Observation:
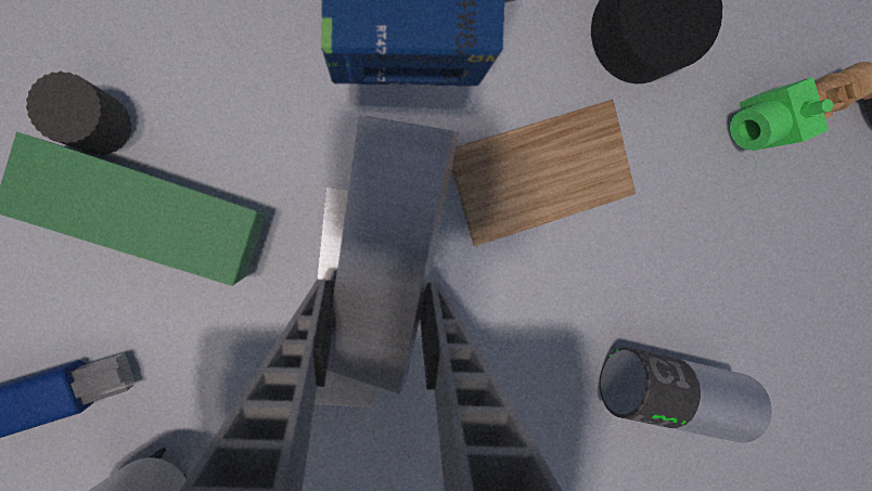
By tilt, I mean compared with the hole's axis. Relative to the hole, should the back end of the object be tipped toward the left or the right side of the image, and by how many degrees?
Toward the right side, 9 degrees

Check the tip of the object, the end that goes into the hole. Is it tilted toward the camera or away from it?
Toward the camera

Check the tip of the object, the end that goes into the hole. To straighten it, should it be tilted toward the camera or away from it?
Away from it

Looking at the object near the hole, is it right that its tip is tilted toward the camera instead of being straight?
Yes

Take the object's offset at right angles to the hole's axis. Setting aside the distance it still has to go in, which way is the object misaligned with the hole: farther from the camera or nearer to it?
Farther
